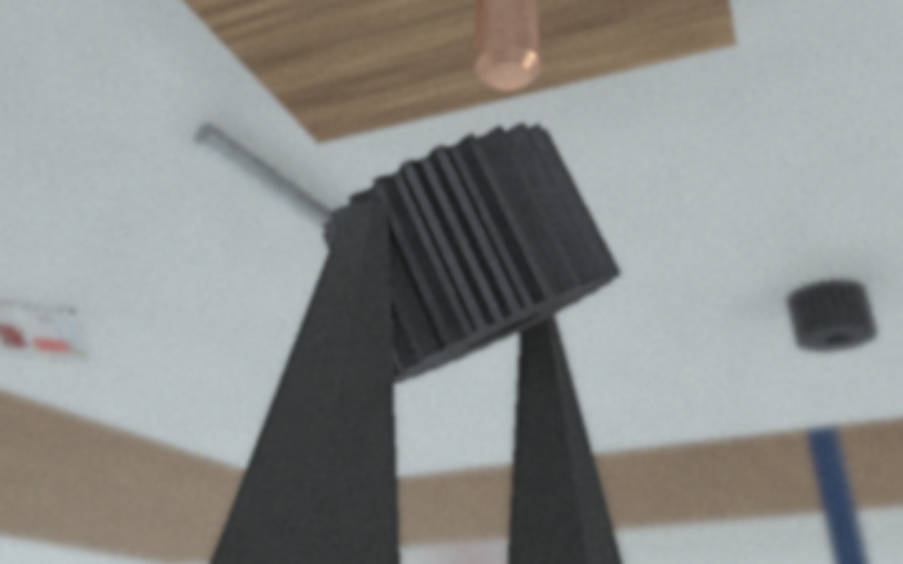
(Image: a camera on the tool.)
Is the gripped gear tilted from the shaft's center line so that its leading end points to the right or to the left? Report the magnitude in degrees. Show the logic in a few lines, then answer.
Leading end at [437, 187]
10 mm back along its center line: [471, 260]
If it were straight, that would be at [435, 260]
The difference has a component of 35.4 px to the right
At about 8.53 px/mm, that's 35.4 / 8.53 = 4.2 mm
Its tail end leans asin(4.2 / 10) = 25° that way, so its leading end points to the left
So: left, 25 deg

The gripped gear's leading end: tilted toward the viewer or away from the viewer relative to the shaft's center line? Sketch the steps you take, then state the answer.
If it were straight, the gripped gear would be seen about 58° from end-on
It's seen about 75° from end-on
Its tail end leans 75 - 58 = 17° away from the viewer, so its leading end points toward the viewer
So: toward

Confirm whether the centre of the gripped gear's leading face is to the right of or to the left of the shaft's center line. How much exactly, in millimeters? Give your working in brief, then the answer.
Leading end at [437, 187], shaft at [508, 76]
Gap along the axis ≈ 18.1 mm
Pushed straight on, it lands at [439, 71]
Its miss has a component of 68.6 px to the left
Scale that way ≈ 7.48 px/mm
Offset = 68.6 / 7.48 = 9.2 mm
So: left, 9.2 mm

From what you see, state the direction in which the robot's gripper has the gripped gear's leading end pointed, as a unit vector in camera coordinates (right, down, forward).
[-0.42, -0.87, 0.25]

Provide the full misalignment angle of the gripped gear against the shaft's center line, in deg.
29 deg
